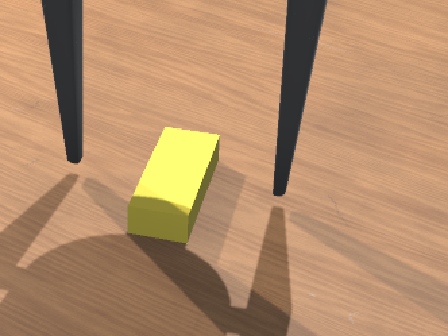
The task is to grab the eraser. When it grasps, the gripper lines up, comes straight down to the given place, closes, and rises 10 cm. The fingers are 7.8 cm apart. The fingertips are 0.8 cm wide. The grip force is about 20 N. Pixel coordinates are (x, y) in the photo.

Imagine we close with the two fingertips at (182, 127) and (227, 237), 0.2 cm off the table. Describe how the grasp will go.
It slips out as the fingers close.
